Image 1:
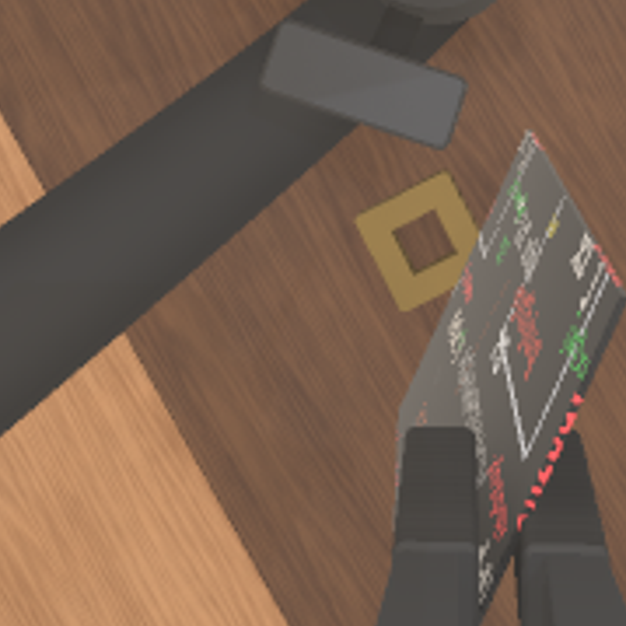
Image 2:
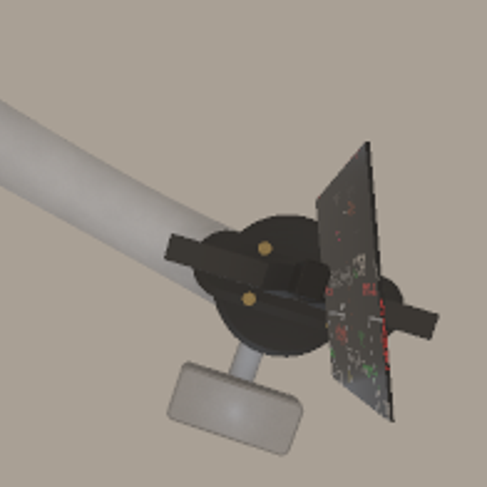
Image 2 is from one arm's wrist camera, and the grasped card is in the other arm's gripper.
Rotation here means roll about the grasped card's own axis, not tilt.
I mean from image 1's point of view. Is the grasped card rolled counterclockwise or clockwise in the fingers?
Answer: Clockwise
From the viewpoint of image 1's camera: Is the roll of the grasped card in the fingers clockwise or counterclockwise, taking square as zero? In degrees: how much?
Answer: Clockwise, 24 degrees
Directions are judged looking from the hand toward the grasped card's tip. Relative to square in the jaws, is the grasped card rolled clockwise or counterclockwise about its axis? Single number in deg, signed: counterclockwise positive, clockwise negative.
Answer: -24
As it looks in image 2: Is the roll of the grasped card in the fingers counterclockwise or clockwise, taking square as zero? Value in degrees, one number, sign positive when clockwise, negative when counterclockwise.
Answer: -24
